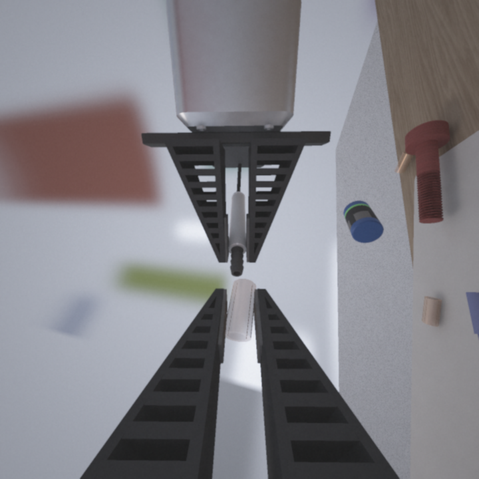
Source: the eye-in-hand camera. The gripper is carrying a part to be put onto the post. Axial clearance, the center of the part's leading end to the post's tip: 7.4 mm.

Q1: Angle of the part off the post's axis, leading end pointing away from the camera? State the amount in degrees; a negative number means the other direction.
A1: 0
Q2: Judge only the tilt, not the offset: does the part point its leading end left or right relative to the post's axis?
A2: right
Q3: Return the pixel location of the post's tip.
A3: (236, 273)
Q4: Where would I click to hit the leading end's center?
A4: (244, 284)
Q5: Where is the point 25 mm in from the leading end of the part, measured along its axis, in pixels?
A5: (238, 327)
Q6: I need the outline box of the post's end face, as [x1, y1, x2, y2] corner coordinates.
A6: [231, 270, 242, 276]
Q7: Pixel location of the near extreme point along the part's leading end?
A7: (244, 278)
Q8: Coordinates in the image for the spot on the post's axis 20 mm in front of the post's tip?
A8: (236, 303)
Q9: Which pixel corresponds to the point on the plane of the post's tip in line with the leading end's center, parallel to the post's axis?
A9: (244, 274)
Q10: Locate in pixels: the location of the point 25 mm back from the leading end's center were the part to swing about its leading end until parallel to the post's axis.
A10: (245, 327)
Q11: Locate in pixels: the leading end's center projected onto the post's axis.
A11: (236, 283)
